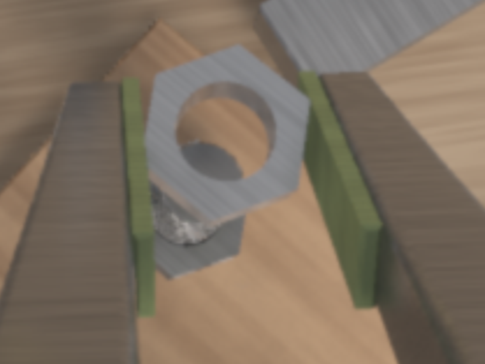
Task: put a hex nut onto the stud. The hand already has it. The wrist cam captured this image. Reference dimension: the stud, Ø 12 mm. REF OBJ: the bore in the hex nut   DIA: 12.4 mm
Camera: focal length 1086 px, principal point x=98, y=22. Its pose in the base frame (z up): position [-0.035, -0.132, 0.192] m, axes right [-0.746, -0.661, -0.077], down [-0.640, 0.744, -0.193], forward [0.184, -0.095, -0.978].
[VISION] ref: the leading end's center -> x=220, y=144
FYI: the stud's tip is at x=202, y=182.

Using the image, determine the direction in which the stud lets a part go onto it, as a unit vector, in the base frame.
[0.00, 0.13, -0.99]
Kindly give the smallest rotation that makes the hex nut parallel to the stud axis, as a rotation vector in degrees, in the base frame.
[3, -2, 0]
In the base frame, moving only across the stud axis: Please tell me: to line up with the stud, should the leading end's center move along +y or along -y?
+y
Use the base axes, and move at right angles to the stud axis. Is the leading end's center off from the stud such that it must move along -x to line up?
Yes
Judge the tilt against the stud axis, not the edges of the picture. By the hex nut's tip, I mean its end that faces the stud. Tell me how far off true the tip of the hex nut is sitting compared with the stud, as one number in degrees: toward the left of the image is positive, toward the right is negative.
-3°
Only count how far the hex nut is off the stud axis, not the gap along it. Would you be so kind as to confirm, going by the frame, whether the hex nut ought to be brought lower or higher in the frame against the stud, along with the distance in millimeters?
Lower, 4.1 mm
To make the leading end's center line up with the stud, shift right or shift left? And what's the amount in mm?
Left, 1.8 mm
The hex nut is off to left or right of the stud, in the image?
Right
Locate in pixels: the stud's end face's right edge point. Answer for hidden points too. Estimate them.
x=244, y=183
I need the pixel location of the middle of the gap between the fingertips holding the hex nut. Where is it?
x=217, y=108
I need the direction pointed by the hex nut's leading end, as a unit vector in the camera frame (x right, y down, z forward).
[0.05, 0.27, 0.96]
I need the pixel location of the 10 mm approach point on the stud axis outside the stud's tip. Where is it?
x=210, y=171
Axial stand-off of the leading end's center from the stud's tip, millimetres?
Unclear when looking along the axis: roughly 4 to 20 mm. A side view would settle it.
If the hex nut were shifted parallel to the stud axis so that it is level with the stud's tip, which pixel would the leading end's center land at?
x=214, y=153
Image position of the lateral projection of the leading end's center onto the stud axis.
x=208, y=174
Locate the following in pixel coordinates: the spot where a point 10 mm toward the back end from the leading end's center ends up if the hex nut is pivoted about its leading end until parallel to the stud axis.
x=230, y=129
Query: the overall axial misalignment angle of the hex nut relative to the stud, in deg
4°
